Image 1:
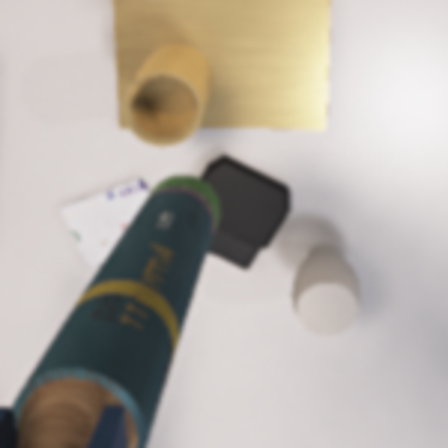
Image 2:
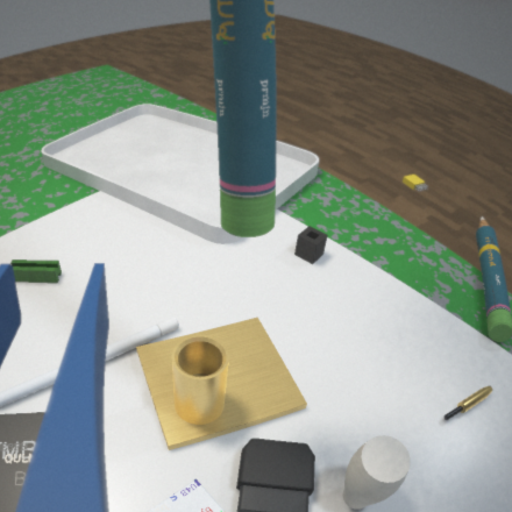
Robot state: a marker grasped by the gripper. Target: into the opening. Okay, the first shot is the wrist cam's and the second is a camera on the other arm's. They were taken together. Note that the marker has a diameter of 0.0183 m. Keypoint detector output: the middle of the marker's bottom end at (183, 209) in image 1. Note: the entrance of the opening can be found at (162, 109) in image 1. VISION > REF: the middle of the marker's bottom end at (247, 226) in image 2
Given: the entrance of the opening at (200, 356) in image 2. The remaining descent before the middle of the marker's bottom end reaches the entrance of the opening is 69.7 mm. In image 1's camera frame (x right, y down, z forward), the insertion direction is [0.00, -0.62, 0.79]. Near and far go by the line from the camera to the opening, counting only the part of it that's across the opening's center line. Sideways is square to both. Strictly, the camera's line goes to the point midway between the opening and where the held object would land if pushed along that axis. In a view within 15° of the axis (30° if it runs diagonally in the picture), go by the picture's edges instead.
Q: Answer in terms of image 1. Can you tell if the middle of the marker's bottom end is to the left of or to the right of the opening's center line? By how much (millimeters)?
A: 15.2 mm right

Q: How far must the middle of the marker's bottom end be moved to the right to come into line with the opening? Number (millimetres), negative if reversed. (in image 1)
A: -15.2

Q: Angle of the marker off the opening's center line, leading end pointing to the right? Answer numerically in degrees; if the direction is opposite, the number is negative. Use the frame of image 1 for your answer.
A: 3

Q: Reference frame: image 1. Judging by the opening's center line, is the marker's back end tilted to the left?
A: Yes

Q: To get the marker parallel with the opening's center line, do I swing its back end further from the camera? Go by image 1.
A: Yes

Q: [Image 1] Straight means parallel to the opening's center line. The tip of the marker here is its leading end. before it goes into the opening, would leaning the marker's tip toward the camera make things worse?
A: no
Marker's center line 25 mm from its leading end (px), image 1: (170, 236)
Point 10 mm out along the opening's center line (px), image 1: (157, 119)
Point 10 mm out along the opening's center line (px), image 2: (200, 341)
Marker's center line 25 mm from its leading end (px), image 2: (247, 155)
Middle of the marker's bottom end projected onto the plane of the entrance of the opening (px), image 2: (234, 356)
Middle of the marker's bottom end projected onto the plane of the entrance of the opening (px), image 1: (208, 123)

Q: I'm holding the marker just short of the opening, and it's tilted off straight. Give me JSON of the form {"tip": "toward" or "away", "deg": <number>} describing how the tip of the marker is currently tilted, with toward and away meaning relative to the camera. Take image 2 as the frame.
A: {"tip": "toward", "deg": 8}

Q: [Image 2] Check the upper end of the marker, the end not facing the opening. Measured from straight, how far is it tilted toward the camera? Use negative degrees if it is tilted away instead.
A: -8°
